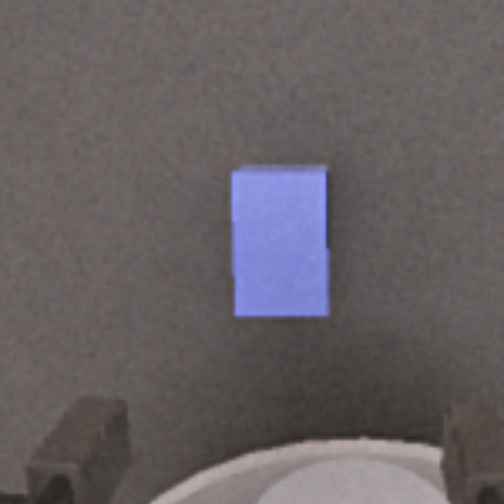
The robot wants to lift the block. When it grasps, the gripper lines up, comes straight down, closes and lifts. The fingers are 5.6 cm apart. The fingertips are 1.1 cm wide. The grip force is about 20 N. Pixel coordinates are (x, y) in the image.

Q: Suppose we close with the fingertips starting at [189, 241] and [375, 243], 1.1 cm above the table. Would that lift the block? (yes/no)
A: yes
